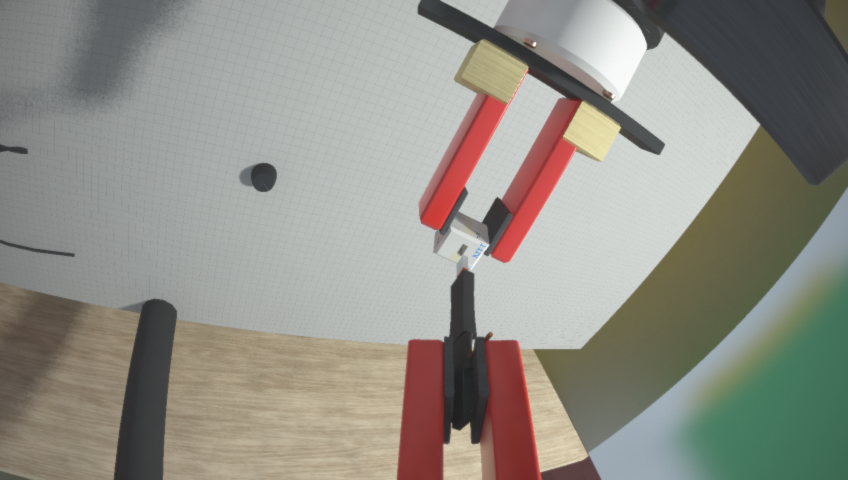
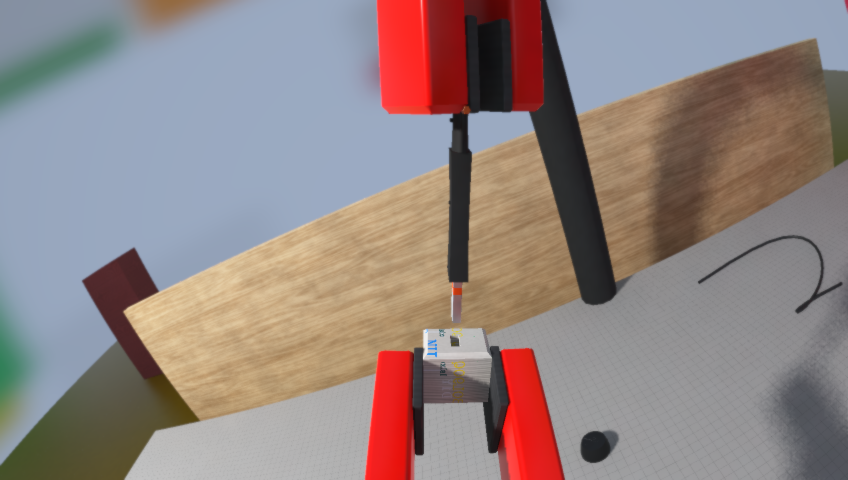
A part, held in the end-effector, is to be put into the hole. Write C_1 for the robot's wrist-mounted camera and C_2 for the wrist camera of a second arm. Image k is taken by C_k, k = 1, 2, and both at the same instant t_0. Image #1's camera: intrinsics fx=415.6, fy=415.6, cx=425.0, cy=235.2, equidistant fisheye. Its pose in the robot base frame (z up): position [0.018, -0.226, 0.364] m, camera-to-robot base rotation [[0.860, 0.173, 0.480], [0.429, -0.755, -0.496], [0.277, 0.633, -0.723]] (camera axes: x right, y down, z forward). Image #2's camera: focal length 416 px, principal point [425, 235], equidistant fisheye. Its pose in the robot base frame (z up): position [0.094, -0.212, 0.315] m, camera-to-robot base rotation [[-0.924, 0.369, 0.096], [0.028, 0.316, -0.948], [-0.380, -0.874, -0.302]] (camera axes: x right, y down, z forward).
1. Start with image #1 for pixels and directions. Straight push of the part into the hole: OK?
Yes. It's lined up and straight, so guide it straight in.
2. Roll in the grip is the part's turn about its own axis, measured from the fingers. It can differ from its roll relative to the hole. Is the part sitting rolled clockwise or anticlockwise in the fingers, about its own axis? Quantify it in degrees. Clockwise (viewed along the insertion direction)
Clockwise, 27°
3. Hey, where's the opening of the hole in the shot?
[462, 250]
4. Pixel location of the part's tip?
[462, 260]
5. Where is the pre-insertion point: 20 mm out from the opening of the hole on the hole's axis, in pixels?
[462, 281]
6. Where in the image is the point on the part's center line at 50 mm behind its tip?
[461, 362]
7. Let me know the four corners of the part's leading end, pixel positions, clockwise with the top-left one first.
[463, 254], [468, 256], [461, 266], [456, 263]
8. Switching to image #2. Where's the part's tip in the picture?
[455, 318]
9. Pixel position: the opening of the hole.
[455, 340]
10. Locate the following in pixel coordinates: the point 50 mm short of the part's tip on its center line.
[460, 114]
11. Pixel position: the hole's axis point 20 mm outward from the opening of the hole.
[457, 271]
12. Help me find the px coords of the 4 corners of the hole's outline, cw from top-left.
[449, 335], [459, 335], [460, 346], [451, 346]
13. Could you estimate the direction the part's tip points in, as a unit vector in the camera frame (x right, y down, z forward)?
[0.00, 0.95, 0.31]
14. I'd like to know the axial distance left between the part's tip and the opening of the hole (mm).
7 mm
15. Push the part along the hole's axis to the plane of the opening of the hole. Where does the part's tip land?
[455, 340]
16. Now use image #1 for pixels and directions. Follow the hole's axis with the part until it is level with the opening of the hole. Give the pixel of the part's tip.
[462, 250]
